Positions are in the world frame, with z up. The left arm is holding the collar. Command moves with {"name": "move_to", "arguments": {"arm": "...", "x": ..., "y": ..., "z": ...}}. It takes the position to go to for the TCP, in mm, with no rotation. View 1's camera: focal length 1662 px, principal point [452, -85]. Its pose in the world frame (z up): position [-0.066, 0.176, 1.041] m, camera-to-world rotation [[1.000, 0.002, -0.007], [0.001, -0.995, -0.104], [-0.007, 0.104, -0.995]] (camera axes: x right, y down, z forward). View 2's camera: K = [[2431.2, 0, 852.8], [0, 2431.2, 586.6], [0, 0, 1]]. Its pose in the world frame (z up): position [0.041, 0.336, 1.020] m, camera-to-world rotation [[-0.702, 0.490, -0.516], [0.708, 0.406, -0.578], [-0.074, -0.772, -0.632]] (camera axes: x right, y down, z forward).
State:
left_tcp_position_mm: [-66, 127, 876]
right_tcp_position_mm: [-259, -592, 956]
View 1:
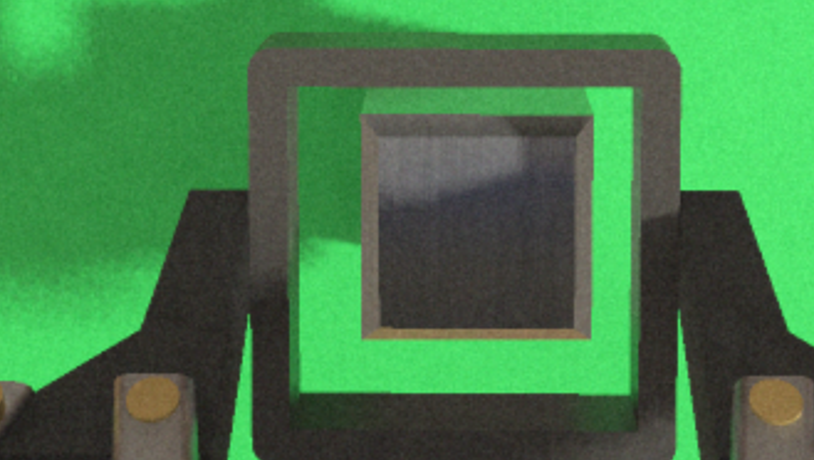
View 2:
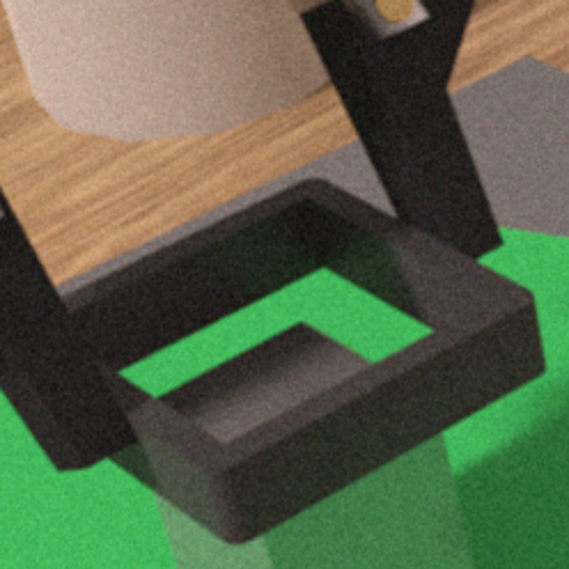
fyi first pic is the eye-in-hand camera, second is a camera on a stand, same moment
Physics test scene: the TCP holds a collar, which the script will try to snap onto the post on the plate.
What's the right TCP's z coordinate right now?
956

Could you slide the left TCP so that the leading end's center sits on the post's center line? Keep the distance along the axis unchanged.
{"name": "move_to", "arguments": {"arm": "left", "x": -65, "y": 127, "z": 876}}
